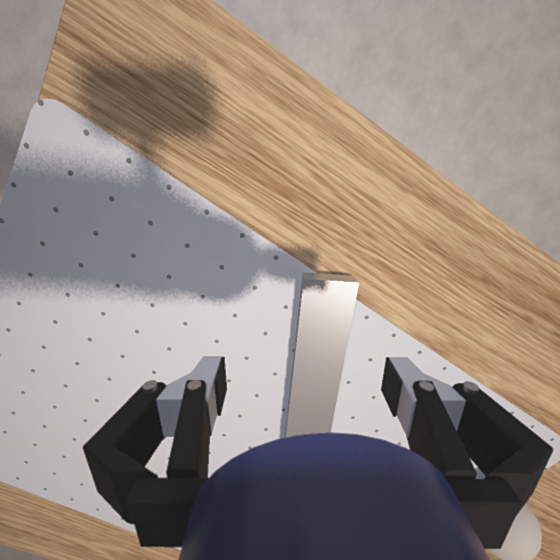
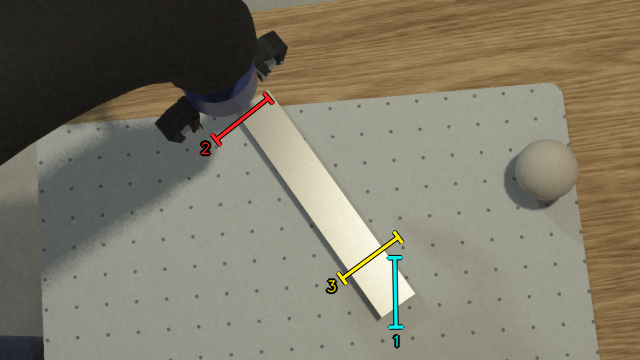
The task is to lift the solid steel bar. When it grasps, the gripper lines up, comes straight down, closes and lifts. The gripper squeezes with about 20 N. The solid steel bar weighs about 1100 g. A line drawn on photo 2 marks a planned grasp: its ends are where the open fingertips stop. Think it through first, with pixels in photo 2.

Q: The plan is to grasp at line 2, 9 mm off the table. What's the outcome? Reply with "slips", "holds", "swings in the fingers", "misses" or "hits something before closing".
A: Open fingertips: [216, 139] and [268, 98]
Way in: a finger hits the solid steel bar at [273, 103].
Answer: hits something before closing
